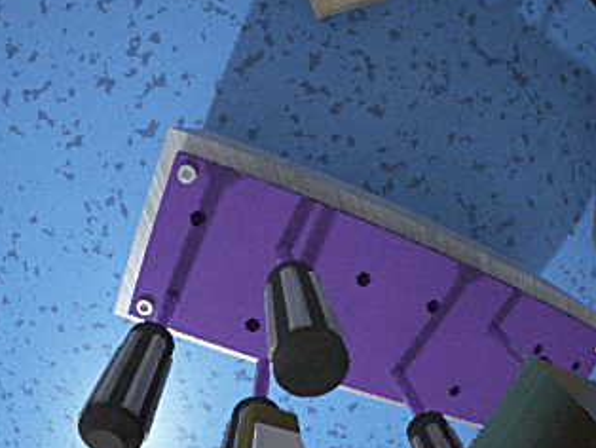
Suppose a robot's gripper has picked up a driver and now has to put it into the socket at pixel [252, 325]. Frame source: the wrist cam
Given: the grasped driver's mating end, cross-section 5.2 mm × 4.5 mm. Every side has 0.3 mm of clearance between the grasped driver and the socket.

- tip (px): (263, 363)
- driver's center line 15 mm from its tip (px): (261, 381)
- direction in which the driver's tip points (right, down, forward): [0.11, -0.17, 0.98]
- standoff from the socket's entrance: 7.4 mm
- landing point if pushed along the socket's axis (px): (263, 353)
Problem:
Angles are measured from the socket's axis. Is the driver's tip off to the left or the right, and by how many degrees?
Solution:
The right, 3°
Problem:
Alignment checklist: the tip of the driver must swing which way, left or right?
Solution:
left
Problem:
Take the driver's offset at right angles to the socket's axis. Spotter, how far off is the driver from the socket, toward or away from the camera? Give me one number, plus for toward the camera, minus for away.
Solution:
-11.2 mm
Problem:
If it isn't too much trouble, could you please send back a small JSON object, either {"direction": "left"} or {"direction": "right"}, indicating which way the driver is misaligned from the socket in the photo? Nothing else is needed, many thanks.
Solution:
{"direction": "right"}
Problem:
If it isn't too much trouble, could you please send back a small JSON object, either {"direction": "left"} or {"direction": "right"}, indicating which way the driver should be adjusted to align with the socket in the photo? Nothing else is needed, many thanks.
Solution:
{"direction": "left"}
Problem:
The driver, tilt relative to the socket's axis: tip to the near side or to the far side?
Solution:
far side
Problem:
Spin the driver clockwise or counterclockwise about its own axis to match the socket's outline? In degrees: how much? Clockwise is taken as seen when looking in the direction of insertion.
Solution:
Can't tell exactly from this view: somewhere between 6 degrees clockwise and 28 degrees counterclockwise. A closer look or another angle would help.
